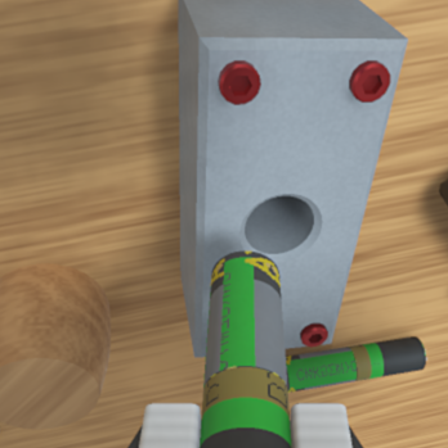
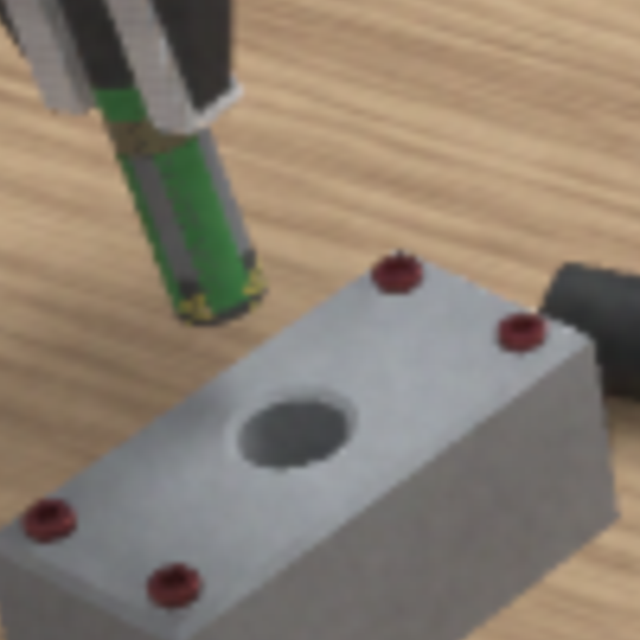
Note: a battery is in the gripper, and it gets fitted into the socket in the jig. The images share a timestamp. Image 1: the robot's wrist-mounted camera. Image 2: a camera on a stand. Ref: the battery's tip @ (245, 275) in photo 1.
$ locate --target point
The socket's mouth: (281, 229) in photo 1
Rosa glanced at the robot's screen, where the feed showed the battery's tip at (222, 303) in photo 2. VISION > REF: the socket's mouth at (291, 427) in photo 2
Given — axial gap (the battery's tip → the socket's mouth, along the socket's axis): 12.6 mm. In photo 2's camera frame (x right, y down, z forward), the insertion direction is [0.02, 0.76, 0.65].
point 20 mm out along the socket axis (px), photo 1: (314, 308)
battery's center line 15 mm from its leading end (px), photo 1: (245, 349)
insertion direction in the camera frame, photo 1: [-0.20, -0.65, 0.74]
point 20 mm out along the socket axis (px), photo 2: (262, 283)
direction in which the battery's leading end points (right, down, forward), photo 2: [0.19, 0.81, 0.56]
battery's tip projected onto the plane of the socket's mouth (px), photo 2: (241, 393)
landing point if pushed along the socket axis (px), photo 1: (231, 227)
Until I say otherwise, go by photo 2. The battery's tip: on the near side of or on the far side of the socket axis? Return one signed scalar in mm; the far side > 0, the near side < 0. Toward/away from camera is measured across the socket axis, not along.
7.8
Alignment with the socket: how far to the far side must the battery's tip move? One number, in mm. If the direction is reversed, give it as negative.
-7.8
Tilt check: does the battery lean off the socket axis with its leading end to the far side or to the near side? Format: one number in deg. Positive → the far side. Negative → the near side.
-8
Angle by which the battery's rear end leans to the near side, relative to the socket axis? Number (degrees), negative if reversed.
-8
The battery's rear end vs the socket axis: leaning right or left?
left
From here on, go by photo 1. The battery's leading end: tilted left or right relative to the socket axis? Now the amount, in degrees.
right, 11°
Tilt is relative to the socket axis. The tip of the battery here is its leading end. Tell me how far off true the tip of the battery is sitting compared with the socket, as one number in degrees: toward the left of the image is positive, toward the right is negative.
-11°
